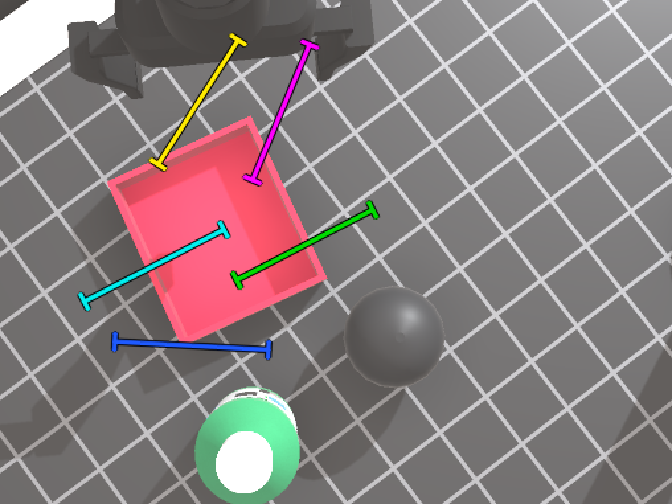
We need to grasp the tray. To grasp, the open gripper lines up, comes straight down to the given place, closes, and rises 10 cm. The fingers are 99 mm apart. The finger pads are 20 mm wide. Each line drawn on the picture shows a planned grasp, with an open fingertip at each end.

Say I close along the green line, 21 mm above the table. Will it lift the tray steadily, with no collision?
Yes
